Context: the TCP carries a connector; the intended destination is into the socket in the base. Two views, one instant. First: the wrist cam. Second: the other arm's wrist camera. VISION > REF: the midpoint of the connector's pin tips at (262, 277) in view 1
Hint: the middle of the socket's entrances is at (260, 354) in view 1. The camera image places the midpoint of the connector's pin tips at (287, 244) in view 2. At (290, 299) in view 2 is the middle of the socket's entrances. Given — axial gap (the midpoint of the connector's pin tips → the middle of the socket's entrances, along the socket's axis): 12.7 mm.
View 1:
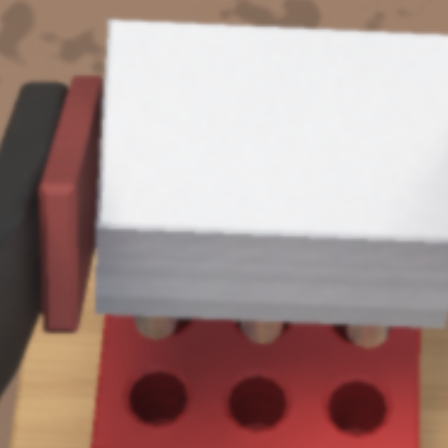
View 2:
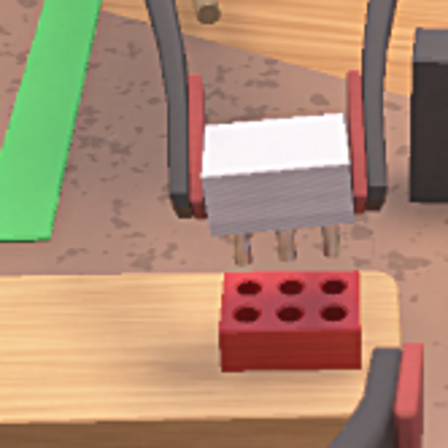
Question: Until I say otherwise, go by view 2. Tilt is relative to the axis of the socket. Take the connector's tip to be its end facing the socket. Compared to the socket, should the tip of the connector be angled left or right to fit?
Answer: Left.
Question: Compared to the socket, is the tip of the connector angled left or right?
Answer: Right.
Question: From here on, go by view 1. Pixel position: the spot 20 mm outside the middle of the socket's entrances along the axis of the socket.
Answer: (258, 226)
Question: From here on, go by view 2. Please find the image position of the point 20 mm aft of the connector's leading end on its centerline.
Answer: (275, 151)
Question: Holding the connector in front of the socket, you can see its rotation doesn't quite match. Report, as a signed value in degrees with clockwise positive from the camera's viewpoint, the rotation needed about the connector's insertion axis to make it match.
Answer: +3 degrees
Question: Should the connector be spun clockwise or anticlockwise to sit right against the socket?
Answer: clockwise
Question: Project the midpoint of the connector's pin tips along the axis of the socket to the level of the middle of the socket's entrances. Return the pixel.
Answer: (289, 298)
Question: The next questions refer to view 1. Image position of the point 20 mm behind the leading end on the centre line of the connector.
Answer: (281, 138)
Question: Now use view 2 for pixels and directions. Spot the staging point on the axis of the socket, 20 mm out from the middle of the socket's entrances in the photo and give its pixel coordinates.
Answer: (287, 212)
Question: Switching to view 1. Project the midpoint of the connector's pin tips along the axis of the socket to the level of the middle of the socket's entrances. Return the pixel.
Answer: (262, 356)
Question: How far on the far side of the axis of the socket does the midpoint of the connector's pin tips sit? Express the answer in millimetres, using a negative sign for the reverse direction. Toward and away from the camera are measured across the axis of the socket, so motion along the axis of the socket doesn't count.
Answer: -0.1
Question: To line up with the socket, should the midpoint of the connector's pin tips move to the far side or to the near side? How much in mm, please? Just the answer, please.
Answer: far side, 0.1 mm
